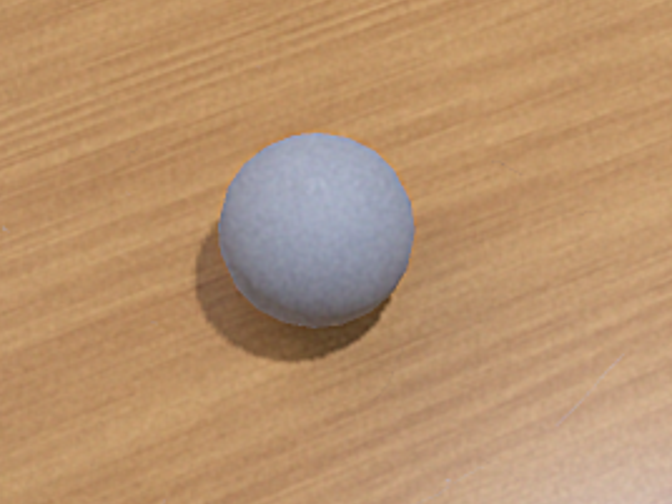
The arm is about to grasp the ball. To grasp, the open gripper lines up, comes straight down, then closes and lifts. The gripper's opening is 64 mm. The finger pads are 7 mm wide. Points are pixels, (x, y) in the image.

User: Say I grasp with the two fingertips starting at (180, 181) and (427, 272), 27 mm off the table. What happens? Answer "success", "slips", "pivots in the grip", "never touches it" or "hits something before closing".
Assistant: success
